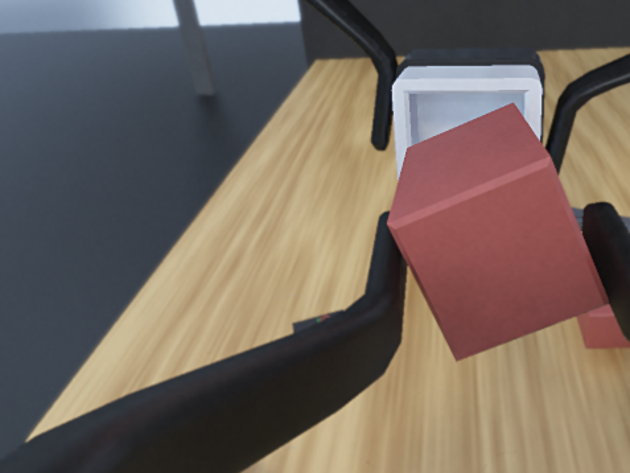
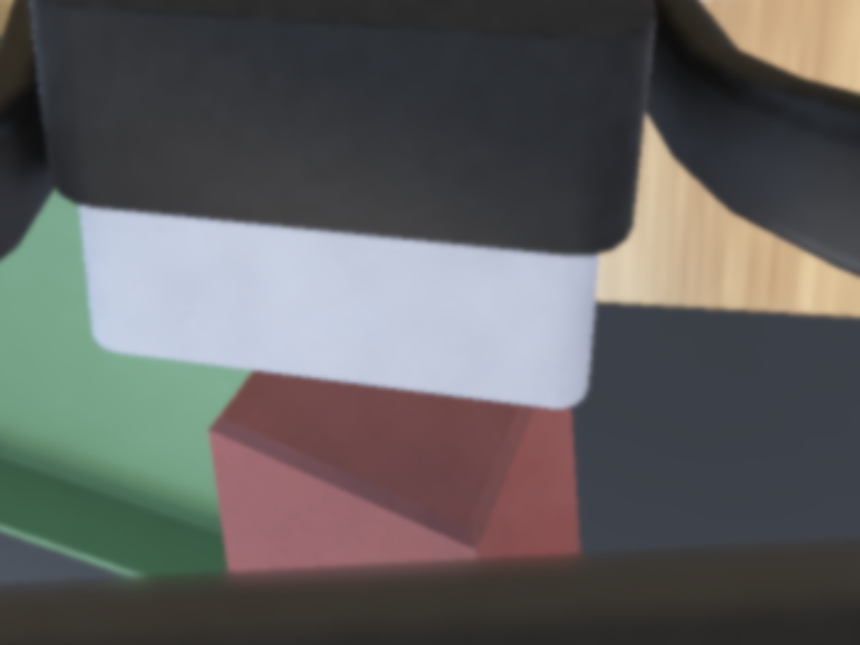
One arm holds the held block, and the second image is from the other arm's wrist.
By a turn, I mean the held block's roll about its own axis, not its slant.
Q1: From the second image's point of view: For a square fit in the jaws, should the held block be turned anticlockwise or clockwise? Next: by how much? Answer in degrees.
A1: 21° anticlockwise
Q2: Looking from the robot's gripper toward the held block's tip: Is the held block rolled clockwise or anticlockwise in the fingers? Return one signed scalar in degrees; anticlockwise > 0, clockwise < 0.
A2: 21
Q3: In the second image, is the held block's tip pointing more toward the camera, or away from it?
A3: Toward
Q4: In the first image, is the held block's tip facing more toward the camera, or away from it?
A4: Away
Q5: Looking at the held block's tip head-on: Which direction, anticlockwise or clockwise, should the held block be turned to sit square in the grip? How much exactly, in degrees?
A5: 21° anticlockwise
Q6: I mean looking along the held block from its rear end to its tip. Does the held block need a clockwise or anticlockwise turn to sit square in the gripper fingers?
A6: Clockwise
